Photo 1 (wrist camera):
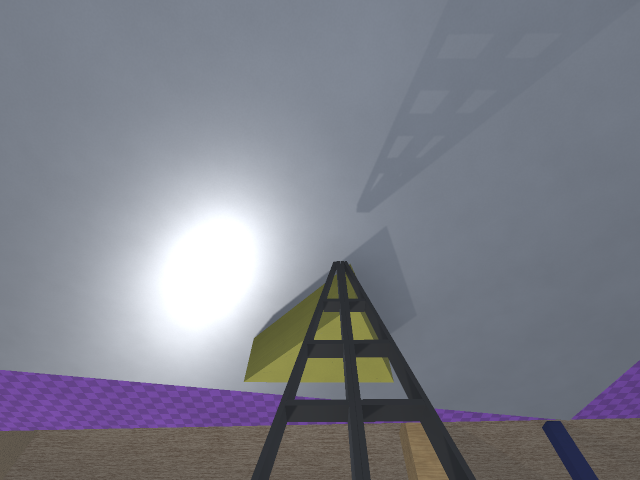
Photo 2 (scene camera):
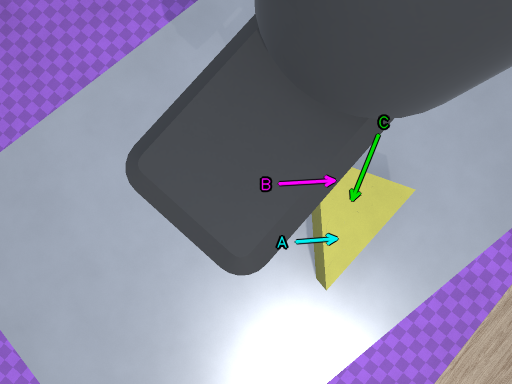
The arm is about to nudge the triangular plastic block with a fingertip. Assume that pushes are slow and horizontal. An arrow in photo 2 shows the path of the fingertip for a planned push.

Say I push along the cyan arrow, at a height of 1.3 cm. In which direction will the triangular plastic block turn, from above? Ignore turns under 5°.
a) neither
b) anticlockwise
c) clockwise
b
